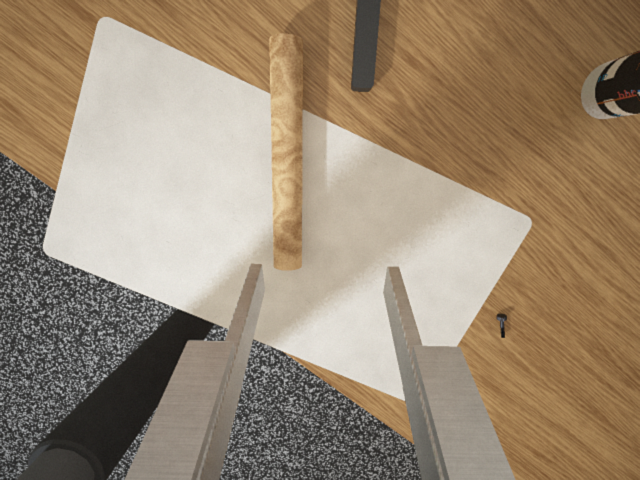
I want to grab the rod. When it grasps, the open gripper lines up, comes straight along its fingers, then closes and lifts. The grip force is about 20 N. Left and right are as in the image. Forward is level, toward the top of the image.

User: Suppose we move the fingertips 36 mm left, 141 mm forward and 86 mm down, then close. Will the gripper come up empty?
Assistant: Yes.

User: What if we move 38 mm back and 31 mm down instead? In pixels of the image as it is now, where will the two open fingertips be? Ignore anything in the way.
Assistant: (276, 318) and (372, 320)

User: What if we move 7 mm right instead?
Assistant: (277, 277) and (398, 279)
